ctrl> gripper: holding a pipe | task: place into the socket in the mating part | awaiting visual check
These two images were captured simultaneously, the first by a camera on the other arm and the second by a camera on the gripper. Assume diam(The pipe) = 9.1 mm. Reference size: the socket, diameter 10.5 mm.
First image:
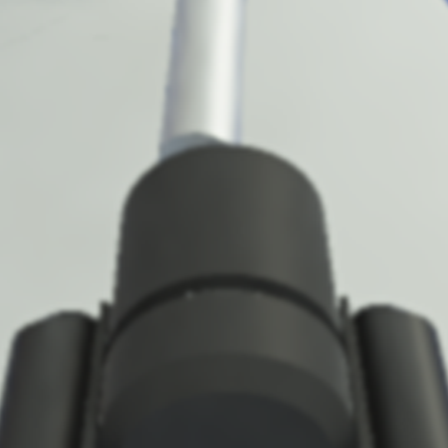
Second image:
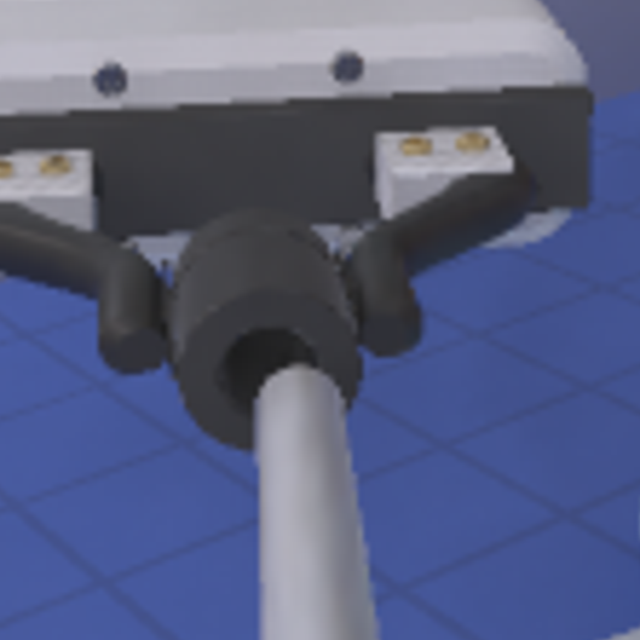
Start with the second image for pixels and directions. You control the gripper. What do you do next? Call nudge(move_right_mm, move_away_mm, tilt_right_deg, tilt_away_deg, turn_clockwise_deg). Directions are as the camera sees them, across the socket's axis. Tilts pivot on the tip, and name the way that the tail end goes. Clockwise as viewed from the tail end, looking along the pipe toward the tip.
nudge(-2.4, -0.2, 2, 8, 0)
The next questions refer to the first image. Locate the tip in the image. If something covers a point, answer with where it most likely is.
(199, 161)
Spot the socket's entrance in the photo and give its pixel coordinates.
(223, 221)
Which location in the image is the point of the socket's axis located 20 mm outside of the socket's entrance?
(220, 95)
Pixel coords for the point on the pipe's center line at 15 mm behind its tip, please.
(206, 63)
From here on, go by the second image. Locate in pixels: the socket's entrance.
(270, 373)
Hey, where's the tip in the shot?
(299, 407)
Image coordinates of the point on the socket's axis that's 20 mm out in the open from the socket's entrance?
(285, 460)
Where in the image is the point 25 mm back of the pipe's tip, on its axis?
(307, 497)
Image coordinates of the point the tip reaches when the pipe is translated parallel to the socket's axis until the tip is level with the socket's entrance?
(292, 371)
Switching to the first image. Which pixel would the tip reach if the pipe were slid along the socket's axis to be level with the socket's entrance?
(198, 221)
